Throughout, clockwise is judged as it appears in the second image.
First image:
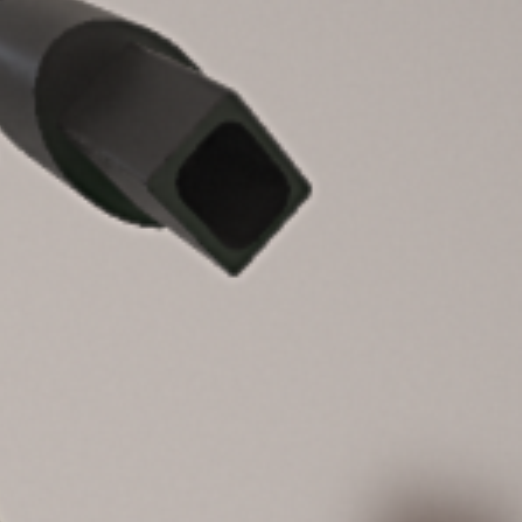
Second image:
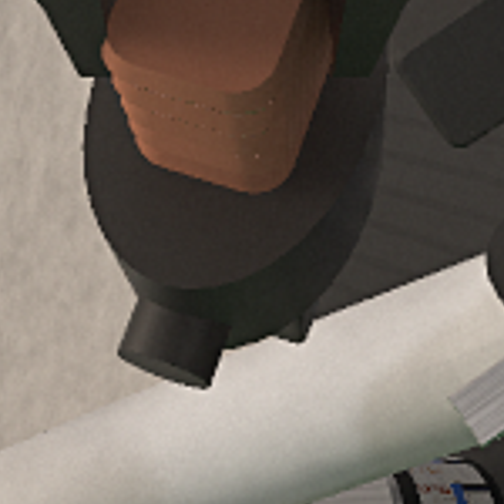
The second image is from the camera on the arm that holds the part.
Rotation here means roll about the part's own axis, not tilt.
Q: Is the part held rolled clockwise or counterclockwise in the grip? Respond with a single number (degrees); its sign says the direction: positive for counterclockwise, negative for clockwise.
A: -19.5

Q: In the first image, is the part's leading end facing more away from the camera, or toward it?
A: Toward
